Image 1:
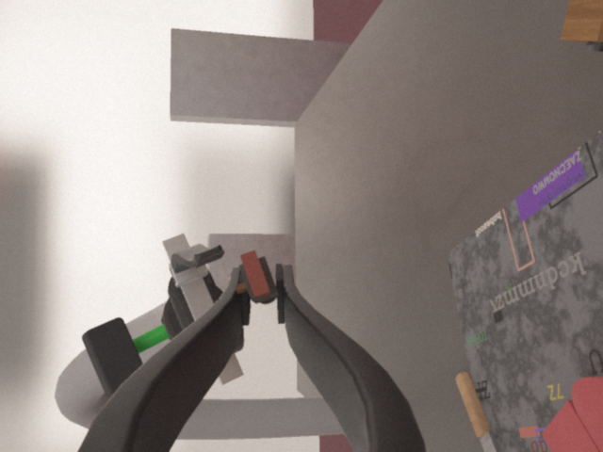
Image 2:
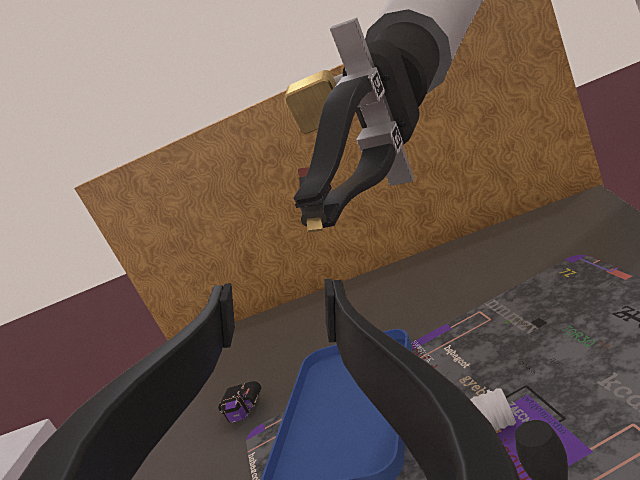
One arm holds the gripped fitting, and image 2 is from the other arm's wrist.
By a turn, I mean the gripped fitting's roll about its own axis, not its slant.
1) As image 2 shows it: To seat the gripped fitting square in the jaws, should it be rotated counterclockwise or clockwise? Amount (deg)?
Counterclockwise, 17 degrees

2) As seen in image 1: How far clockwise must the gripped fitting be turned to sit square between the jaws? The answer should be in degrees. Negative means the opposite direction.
17
